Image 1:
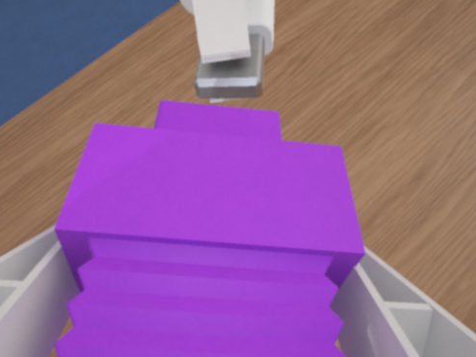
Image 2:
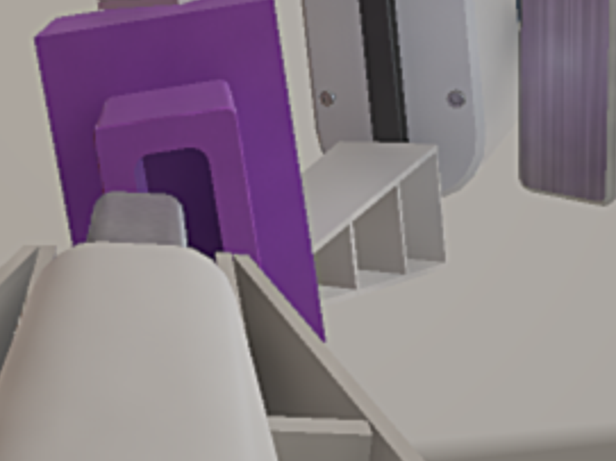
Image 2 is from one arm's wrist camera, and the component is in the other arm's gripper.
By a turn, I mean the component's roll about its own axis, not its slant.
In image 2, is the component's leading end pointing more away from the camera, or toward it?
toward

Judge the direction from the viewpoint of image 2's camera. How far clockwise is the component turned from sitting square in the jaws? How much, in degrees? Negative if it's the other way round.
-2
